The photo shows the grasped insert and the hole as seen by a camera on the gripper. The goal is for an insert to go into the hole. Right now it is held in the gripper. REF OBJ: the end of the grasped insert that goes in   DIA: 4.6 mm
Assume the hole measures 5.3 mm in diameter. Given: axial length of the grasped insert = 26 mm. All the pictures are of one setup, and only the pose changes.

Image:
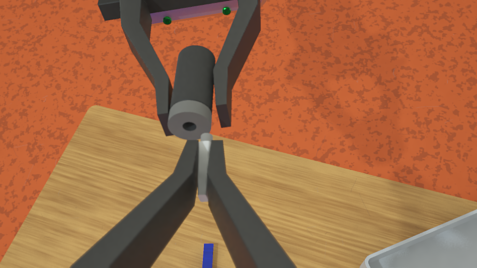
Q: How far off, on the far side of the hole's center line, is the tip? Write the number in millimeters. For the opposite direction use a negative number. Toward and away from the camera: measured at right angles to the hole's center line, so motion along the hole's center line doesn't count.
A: -2

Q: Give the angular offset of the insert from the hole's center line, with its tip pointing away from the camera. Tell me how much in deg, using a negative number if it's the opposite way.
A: -5

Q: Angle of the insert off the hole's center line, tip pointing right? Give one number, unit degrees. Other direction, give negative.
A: -1

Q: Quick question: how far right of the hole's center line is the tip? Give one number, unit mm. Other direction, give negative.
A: 7
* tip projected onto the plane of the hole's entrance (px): [207, 124]
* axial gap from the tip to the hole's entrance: 6 mm

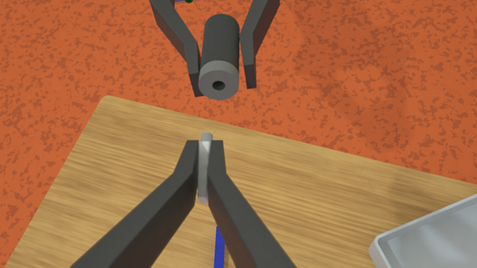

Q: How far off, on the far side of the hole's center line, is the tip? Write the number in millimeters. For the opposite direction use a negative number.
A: 1

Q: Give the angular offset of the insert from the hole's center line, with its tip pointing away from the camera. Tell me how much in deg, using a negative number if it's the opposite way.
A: -10

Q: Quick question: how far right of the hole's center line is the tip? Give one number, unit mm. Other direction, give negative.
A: -3
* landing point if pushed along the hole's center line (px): [210, 87]
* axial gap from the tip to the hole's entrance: 26 mm

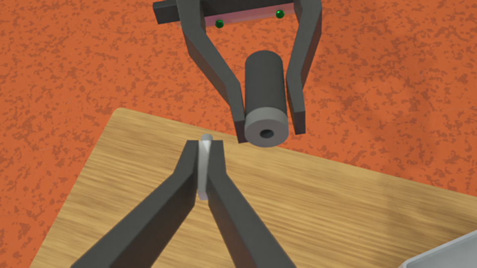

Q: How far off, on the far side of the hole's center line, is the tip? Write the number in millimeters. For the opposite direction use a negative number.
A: 1

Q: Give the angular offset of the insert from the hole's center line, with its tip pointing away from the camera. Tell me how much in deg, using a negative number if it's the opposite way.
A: 0

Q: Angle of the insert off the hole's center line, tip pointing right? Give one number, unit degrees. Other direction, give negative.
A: 0

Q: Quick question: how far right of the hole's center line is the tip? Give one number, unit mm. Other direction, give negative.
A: -23
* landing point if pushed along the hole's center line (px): [207, 134]
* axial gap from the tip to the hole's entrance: 1 mm

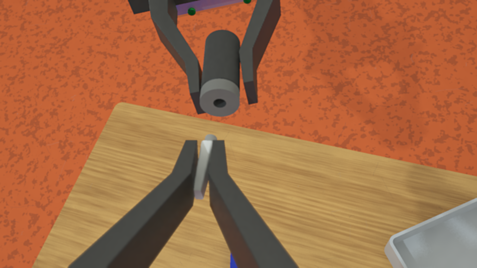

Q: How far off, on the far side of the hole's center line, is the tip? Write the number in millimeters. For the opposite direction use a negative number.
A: -4

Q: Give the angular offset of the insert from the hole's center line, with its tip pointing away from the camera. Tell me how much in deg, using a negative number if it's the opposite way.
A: 1

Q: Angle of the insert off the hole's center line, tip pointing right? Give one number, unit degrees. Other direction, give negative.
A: 7

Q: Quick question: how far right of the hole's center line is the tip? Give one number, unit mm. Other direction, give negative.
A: -3
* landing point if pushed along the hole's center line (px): [213, 96]
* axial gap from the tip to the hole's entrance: 22 mm

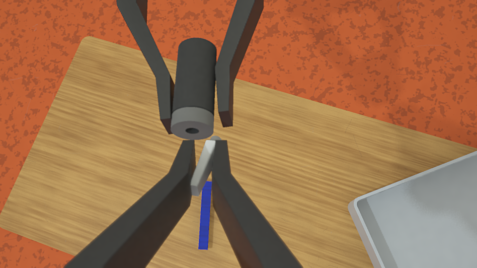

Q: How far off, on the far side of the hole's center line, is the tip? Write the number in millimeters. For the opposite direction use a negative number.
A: -5

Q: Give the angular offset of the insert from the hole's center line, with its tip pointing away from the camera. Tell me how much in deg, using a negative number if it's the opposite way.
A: 20

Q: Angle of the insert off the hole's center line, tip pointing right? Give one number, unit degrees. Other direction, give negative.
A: 16

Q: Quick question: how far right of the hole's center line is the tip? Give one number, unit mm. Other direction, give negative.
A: 10
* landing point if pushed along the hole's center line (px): [216, 126]
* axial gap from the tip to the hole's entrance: 6 mm

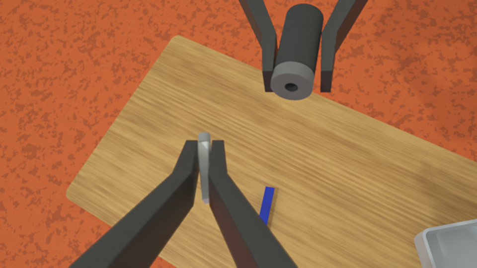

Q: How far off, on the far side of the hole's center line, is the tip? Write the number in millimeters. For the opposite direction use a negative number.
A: 5

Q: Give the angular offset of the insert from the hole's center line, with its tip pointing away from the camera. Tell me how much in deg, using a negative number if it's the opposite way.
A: -3

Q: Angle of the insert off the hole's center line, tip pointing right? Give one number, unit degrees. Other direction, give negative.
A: -17

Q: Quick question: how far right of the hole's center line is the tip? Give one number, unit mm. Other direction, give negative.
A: -28
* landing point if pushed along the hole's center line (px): [221, 78]
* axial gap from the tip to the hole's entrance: 28 mm

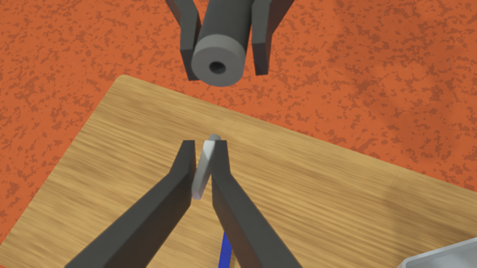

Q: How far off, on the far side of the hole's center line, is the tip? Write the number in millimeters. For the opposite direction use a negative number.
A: 34

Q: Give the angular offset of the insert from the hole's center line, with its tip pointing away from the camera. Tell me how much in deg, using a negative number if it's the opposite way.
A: -2

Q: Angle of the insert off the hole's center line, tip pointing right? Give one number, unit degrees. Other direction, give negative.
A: 6
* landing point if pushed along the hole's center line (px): [215, 135]
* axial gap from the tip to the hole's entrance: 1 mm

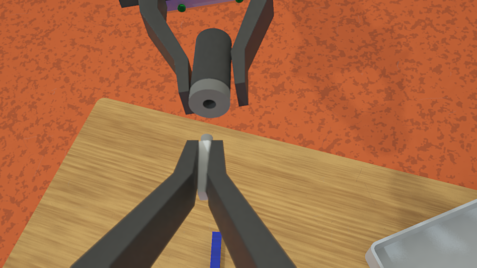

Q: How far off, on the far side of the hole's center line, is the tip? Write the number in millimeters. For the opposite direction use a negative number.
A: 0

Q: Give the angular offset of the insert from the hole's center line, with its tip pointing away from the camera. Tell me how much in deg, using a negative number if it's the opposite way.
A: 0

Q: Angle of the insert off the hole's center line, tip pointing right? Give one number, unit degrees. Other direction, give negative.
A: 0

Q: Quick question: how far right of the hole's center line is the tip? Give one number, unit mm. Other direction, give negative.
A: 0
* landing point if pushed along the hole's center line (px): [209, 104]
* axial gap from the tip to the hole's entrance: 17 mm
